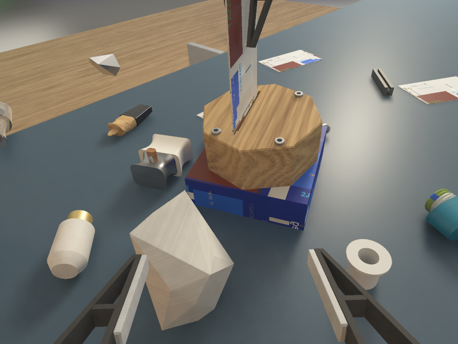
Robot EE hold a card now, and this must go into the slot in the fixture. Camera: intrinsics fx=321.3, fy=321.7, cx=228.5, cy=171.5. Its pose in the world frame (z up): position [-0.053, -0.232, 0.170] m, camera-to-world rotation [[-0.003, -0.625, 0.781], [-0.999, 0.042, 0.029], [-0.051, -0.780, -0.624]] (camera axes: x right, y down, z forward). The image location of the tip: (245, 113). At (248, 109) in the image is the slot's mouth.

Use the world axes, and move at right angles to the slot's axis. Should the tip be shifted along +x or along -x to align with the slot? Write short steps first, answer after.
Move right ≈ 2.2 mm, along [-0.02, -1.00, 0.03]
Move to the far side ≈ 21.5 mm, along [1.00, -0.02, 0.08]
x: 2.2 × -0.02 + 21.5 × 1.0 = 21.5 mm
Final answer: +x
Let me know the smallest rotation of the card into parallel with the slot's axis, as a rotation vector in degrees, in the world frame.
[-1, -2, 0]
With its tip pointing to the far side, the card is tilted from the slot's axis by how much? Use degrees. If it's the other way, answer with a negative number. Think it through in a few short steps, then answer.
Tip at (245, 113)
50 mm back along its center line: (244, 38)
If it were straight, that would be at (242, 39)
The difference has a component of 1.2 px to the far side
At about 0.67 px/mm, that's 1.2 / 0.67 = 1.8 mm
Its tail end leans asin(1.8 / 50) = 2° that way, so its tip points to the near side
Final answer: -2
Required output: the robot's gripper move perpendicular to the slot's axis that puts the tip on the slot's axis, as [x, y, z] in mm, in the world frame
[21.4, -2.7, 1.8]
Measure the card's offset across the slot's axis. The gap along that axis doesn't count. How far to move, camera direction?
21.5 mm away from the camera.
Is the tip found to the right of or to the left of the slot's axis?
Left
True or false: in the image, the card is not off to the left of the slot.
False
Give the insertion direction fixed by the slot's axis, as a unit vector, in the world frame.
[0.08, -0.03, -1.00]
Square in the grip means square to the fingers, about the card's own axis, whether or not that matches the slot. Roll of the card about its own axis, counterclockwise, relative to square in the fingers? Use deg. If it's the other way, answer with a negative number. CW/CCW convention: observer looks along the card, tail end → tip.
2
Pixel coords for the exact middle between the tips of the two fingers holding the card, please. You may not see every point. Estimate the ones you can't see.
(243, 46)
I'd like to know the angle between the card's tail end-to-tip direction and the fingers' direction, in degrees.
22 deg
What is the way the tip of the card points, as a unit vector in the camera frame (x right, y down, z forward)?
[0.06, 0.75, 0.66]
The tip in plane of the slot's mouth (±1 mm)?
No
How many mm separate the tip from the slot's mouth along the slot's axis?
10.2 mm
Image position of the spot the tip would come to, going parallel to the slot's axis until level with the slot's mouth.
(246, 126)
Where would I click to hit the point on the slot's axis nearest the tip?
(248, 97)
